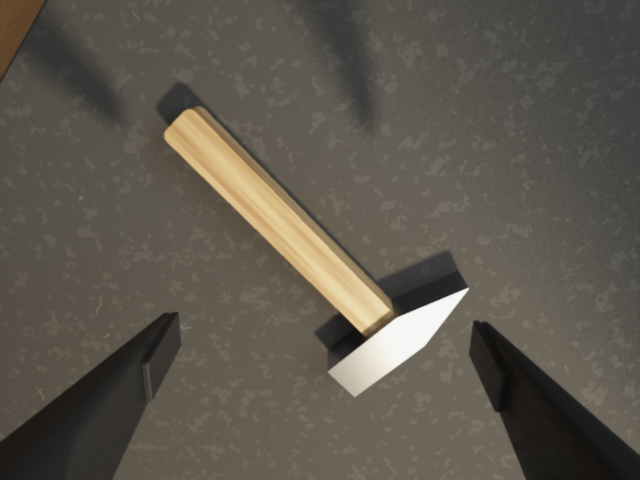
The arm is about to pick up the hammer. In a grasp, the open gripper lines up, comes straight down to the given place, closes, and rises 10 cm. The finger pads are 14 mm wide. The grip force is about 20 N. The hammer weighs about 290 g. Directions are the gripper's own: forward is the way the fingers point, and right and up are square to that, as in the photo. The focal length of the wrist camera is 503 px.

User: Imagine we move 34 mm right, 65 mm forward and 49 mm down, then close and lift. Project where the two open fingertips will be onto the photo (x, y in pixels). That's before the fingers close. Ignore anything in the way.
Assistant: (290, 348) and (493, 354)

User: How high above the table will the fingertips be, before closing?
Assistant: 32 mm

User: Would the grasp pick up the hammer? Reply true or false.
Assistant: false

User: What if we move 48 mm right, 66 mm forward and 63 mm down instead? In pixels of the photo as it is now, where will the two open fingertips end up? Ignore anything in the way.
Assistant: (317, 372) and (516, 378)

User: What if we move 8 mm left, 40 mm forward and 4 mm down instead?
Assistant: (189, 289) and (427, 296)
